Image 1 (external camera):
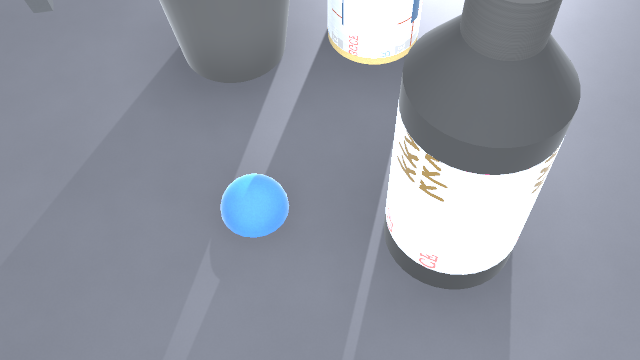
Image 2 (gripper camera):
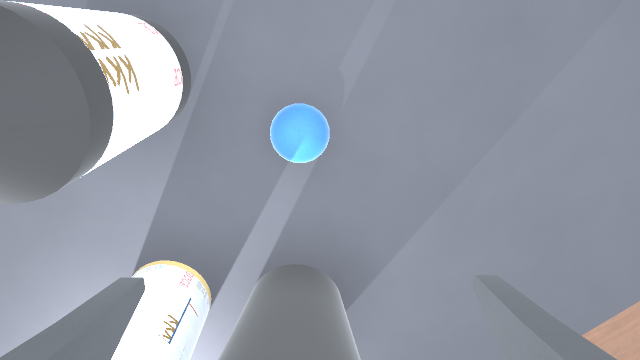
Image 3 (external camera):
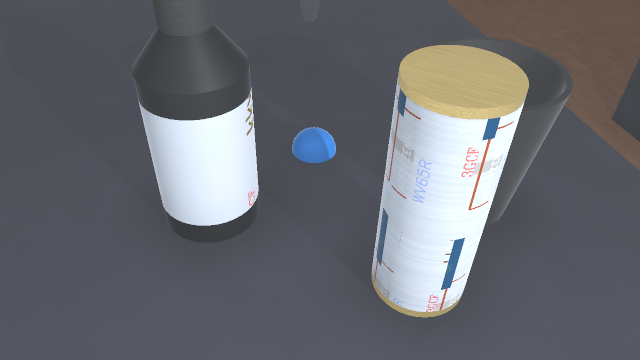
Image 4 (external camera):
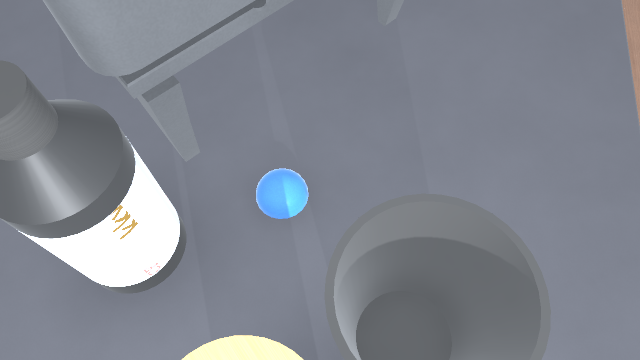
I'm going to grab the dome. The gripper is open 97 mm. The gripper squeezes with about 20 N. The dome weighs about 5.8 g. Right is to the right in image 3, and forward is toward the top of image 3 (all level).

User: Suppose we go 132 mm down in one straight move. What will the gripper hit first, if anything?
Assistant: The table
